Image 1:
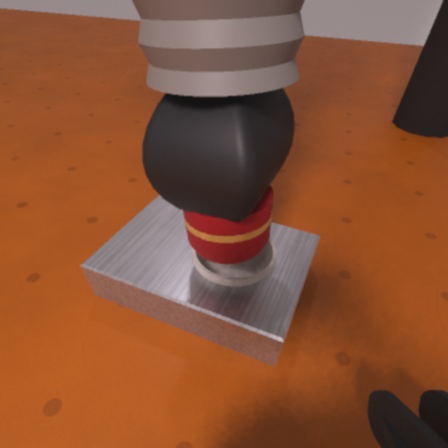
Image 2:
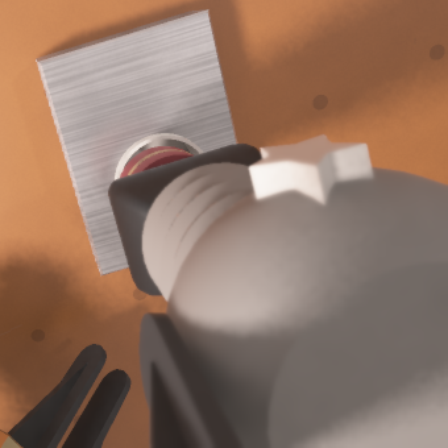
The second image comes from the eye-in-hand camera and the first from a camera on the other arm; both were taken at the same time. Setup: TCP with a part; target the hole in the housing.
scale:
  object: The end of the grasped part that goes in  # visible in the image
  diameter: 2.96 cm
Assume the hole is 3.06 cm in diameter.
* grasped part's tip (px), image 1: (228, 240)
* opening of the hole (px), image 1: (234, 249)
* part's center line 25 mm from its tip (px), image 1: (226, 174)
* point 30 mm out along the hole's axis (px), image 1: (238, 176)
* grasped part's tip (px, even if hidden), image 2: (159, 188)
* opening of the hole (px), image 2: (164, 182)
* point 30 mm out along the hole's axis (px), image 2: (196, 214)
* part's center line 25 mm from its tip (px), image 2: (185, 210)
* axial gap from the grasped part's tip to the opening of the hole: 6.6 mm
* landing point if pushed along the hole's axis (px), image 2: (153, 182)
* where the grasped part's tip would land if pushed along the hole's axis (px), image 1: (228, 253)
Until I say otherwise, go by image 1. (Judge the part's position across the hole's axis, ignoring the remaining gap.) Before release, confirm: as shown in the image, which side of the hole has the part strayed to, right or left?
Left
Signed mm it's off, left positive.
2.3 mm
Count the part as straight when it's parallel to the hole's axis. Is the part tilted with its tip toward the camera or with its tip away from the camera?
It's tilted 3° with its tip toward the camera.
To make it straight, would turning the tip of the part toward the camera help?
No
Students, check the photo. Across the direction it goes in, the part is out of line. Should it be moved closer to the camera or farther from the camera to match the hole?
Farther
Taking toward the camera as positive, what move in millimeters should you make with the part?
-2.9 mm
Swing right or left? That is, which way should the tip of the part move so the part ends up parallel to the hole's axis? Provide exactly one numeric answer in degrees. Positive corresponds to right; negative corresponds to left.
-3
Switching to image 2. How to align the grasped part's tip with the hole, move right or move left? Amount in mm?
3.7 mm right
